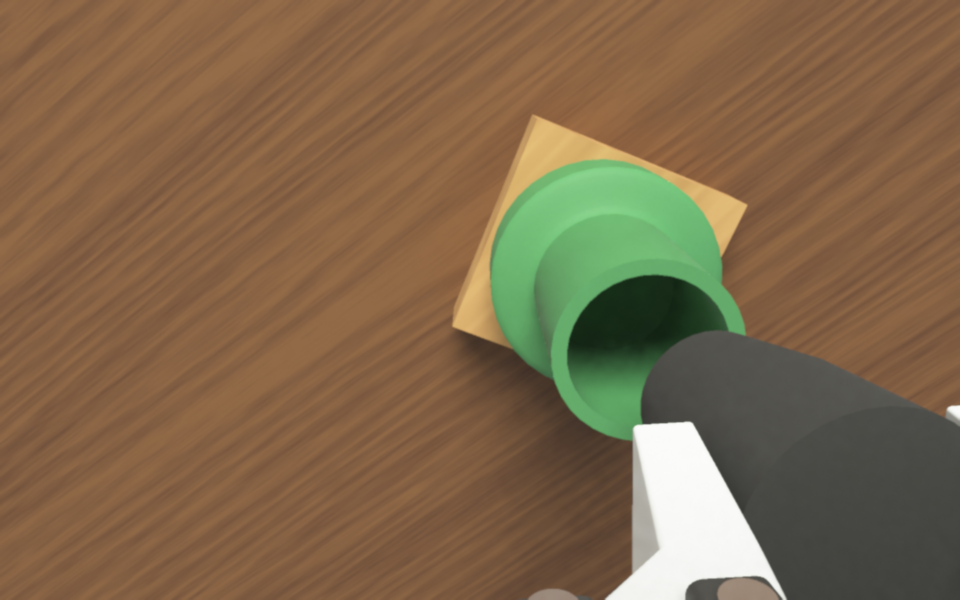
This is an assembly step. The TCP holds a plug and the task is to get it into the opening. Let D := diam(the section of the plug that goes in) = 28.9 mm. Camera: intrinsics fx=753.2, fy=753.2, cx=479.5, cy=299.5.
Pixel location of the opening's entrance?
[648, 353]
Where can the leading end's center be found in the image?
[710, 400]
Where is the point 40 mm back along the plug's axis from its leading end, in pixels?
[867, 537]
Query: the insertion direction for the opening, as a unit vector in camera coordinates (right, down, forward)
[-0.01, -0.30, 0.96]
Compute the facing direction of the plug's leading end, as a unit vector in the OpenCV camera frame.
[-0.13, -0.24, 0.96]
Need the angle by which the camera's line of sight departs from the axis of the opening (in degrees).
25°
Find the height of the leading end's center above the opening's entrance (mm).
16.0 mm
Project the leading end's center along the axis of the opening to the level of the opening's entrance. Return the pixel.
[683, 362]
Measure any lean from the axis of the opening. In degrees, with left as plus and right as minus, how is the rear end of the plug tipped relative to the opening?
-7°
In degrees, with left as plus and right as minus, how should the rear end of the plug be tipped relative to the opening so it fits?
+7°
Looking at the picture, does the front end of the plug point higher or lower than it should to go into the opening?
lower
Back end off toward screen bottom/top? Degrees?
Toward screen top, 3°
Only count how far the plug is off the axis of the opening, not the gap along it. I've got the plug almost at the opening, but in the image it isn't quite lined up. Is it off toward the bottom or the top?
bottom
